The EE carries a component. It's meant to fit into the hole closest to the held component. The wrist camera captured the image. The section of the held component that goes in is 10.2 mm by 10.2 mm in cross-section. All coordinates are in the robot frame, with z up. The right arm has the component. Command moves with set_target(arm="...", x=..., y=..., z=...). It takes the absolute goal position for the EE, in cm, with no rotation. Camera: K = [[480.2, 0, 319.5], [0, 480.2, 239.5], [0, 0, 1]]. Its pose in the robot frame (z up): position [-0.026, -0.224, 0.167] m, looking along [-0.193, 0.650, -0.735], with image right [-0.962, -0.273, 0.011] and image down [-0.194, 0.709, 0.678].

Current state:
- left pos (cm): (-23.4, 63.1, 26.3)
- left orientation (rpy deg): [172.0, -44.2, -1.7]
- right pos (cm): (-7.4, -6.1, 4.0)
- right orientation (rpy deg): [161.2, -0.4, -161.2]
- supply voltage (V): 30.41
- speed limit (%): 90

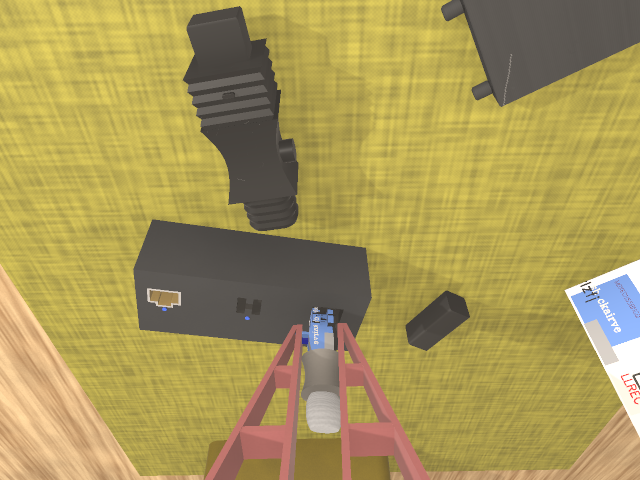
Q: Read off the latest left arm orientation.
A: [172.0, -44.2, -1.7]

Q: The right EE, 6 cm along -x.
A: set_target(arm="right", x=-13.4, y=-6.1, z=4.0)
